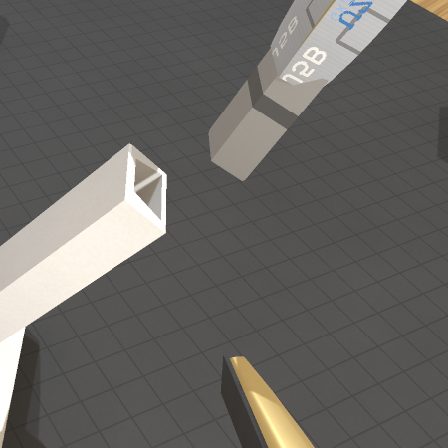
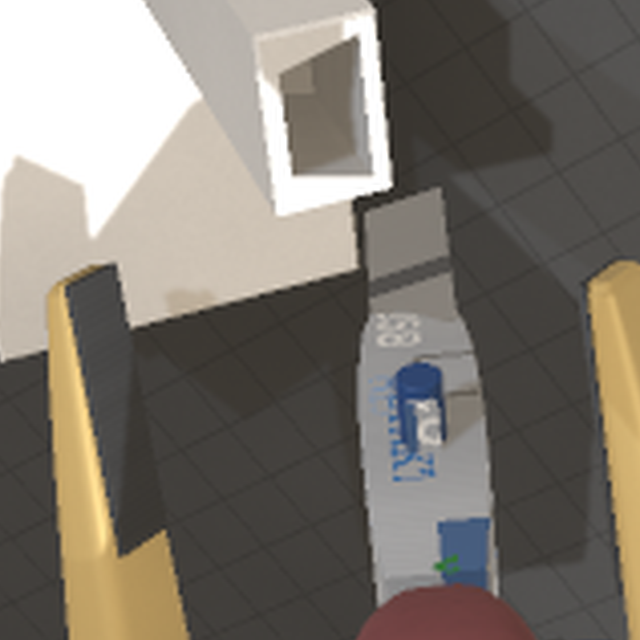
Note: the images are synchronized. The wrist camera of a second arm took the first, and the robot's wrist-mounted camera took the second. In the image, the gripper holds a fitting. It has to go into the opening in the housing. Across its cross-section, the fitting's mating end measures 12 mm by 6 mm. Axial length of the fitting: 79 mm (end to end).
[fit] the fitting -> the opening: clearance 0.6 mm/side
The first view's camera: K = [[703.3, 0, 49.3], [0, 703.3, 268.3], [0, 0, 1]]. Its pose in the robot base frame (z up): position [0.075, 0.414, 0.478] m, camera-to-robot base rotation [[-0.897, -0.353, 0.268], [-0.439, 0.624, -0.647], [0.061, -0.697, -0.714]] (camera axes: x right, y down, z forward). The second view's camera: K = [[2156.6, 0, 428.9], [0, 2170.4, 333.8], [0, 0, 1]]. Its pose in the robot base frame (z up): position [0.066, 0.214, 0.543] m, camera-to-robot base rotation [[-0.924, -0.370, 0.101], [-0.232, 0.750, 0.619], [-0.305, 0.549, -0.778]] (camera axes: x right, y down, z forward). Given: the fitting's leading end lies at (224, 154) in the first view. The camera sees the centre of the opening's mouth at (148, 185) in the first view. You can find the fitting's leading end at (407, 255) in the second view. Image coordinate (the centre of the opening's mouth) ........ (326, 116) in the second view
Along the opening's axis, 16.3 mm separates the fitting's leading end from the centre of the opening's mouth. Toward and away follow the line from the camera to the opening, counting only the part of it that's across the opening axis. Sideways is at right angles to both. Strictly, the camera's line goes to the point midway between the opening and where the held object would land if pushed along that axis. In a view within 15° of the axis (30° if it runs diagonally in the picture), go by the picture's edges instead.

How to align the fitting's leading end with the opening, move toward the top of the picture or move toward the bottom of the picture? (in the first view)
up

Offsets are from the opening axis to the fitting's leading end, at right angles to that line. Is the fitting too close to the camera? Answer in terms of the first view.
Yes.

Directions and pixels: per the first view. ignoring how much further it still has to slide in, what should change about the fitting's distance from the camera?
make it farther

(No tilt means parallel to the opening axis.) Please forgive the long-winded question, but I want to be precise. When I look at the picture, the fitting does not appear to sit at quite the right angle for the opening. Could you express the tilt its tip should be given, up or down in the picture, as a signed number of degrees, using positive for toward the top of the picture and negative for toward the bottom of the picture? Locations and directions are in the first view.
+16°

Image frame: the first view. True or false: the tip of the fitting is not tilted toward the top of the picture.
True

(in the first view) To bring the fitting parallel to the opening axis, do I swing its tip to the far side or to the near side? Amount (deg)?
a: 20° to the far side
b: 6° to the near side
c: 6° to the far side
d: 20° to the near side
b

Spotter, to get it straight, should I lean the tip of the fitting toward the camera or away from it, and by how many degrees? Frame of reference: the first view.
Toward the camera, 6°
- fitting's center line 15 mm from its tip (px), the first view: (281, 81)
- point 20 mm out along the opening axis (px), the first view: (237, 121)
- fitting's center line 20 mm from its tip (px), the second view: (419, 394)
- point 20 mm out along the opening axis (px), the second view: (406, 228)
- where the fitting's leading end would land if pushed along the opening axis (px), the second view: (343, 164)
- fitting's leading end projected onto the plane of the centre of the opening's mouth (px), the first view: (151, 205)
